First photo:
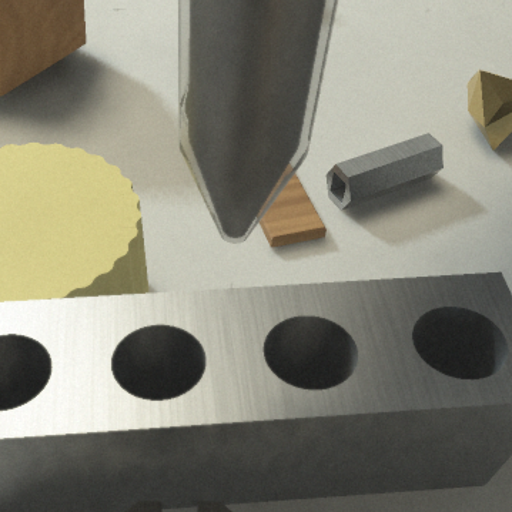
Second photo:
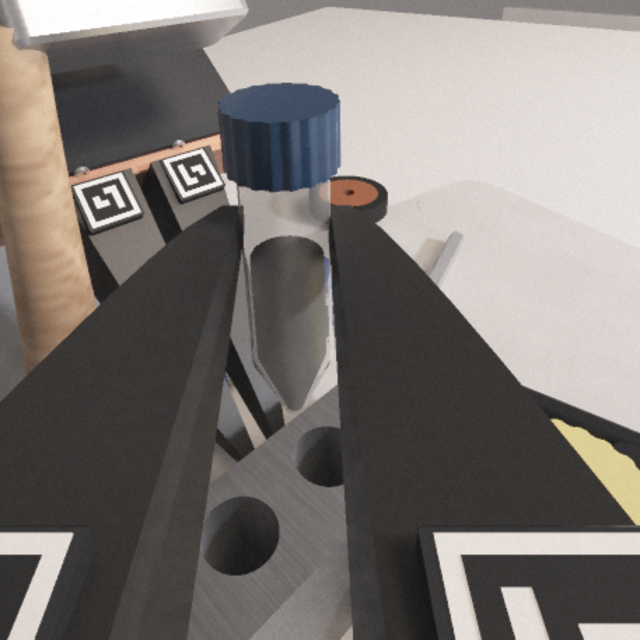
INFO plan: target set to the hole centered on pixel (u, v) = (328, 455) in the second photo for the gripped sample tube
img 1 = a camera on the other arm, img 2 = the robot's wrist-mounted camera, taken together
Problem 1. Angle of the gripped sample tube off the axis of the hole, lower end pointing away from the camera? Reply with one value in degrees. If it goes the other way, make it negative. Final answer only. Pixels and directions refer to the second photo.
1
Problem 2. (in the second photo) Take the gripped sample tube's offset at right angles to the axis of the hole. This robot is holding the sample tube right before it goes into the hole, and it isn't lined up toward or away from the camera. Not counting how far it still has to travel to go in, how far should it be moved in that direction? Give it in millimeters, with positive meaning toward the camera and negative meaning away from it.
-10.9 mm
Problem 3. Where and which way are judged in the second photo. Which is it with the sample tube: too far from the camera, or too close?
Too close to the camera, 10.9 mm.
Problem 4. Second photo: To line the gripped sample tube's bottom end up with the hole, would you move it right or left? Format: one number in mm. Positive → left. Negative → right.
-7.8
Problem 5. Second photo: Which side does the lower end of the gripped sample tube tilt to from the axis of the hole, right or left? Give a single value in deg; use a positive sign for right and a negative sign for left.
1
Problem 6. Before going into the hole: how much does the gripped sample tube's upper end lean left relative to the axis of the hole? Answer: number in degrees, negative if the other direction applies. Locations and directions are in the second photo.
1
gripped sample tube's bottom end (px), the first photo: (234, 233)
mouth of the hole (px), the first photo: (158, 361)
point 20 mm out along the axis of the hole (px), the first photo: (151, 284)
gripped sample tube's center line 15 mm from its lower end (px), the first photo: (243, 143)
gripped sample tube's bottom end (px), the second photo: (295, 407)
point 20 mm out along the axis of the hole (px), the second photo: (328, 394)
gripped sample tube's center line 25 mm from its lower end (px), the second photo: (290, 316)
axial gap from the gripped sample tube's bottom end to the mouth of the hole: 27.3 mm
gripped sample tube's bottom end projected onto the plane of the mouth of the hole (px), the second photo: (296, 494)
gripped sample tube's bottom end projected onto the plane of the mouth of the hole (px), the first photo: (227, 347)
